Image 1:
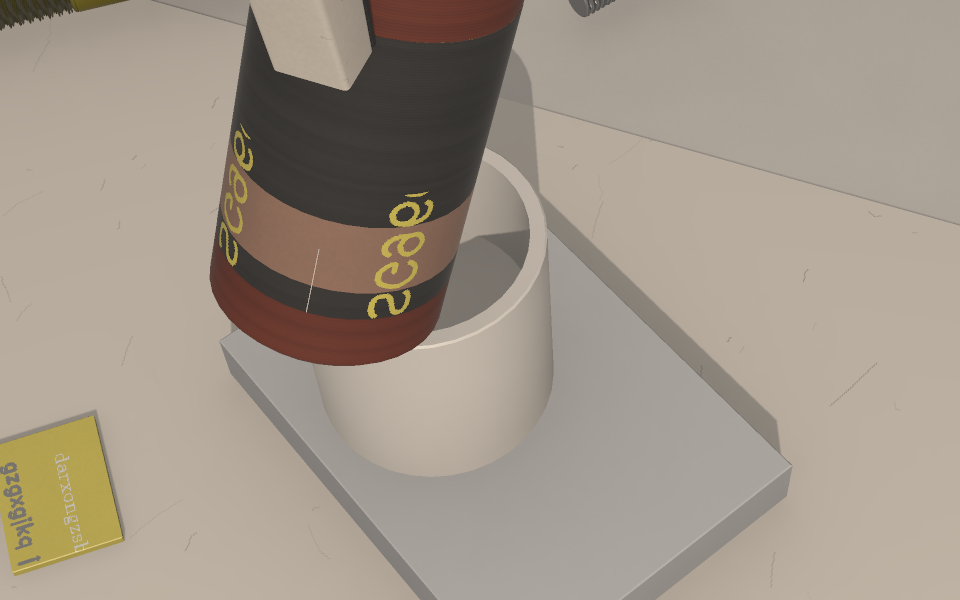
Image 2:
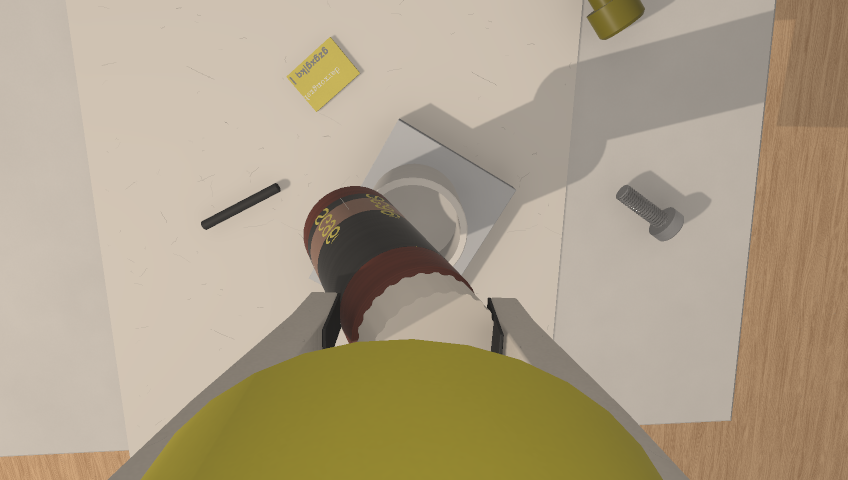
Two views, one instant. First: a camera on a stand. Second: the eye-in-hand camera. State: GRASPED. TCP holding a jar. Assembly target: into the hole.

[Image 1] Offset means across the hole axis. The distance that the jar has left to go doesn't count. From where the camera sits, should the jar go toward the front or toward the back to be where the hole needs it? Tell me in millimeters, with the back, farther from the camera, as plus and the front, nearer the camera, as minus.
+19.8 mm
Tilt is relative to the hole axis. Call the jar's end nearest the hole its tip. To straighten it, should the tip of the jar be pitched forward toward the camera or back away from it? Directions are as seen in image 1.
The tip should be pitched back away from the camera.
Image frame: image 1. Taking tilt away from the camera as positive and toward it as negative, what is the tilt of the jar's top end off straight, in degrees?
+14°
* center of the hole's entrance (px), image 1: (415, 235)
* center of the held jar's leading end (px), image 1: (325, 293)
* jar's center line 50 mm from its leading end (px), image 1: (374, 55)
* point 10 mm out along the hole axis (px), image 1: (410, 204)
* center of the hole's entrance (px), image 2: (412, 232)
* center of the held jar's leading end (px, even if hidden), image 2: (350, 230)
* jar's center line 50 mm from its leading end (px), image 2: (386, 282)
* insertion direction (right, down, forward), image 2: [-0.01, -0.26, 0.97]
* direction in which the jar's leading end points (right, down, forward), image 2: [-0.37, -0.38, 0.85]
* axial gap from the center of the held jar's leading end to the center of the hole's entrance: 15.6 mm
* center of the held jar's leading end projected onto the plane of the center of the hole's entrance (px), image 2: (354, 222)
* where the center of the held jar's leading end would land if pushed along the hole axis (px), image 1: (336, 340)
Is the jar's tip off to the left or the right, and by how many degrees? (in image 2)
The left, 21°
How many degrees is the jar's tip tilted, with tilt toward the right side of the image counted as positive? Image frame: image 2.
-21°
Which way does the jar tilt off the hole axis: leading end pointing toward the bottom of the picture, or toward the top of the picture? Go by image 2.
up
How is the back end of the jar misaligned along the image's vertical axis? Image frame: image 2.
Tilted down
